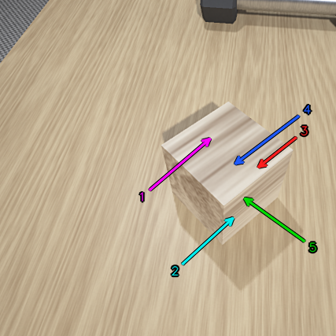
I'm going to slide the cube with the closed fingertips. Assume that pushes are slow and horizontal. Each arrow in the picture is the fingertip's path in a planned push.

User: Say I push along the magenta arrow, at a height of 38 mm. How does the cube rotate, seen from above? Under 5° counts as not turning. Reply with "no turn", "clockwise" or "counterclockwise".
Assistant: clockwise
